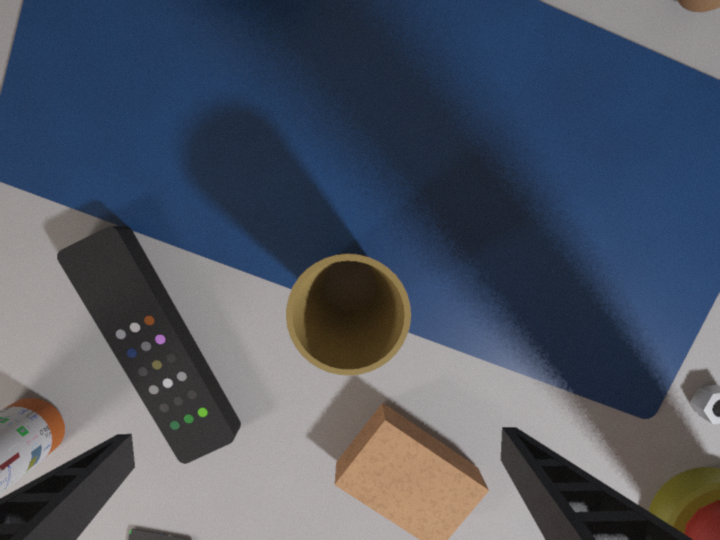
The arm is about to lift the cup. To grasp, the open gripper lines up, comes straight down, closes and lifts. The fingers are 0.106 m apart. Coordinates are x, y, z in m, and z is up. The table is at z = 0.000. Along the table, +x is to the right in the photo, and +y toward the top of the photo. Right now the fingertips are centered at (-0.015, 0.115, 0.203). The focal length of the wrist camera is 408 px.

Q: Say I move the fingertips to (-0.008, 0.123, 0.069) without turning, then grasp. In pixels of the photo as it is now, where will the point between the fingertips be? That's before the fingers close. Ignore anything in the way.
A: (347, 307)

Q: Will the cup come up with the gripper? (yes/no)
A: yes
